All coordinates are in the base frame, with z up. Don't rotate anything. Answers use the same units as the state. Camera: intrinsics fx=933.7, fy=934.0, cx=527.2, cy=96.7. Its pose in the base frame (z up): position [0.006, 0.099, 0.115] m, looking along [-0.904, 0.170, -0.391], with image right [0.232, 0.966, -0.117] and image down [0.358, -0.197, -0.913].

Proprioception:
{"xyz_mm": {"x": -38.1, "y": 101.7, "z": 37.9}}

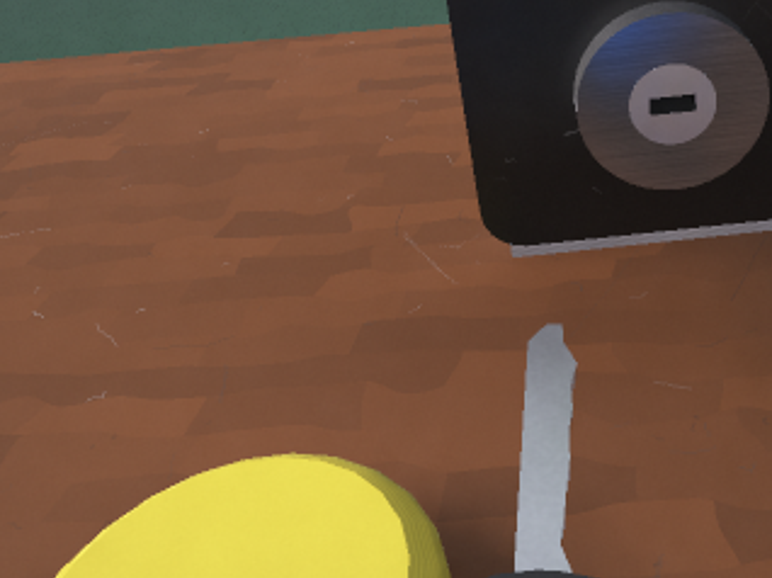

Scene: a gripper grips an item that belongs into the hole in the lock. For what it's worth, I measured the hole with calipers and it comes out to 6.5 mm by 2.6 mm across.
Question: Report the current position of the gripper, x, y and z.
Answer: {"x": -38.1, "y": 101.7, "z": 37.9}

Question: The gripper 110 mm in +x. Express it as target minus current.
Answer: {"x": 110.0, "y": 0.0, "z": 0.0}
